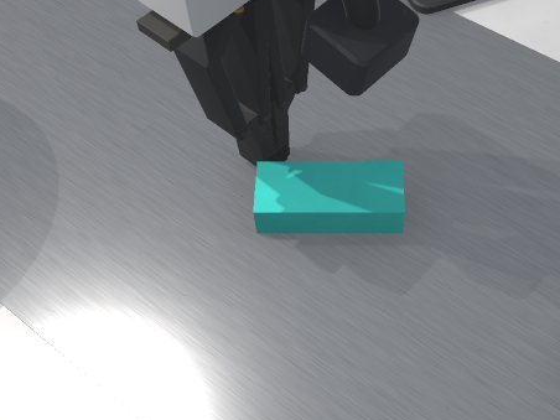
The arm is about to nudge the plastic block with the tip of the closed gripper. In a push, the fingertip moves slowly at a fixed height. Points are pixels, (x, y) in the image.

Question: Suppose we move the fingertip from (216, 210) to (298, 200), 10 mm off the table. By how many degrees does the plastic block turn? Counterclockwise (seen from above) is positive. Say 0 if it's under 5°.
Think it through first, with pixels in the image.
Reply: In the image, it goes mostly right.
The center of mass is at (329, 197).
The push's line passes through the center of mass.
Pushing right, through the center of mass, slides it with almost no turn.
Answer: 0
